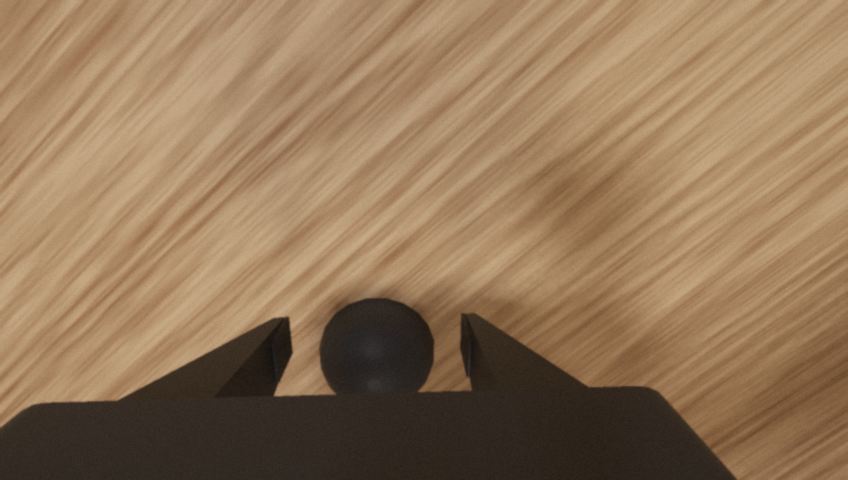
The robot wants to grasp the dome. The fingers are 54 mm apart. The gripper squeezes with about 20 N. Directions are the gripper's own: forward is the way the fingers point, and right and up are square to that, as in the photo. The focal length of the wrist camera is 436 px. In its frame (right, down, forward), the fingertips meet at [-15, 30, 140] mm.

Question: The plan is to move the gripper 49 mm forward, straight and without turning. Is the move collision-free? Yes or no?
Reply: No

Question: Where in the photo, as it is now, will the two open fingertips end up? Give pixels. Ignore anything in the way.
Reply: [320, 276] and [446, 274]

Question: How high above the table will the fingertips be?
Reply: -17 mm
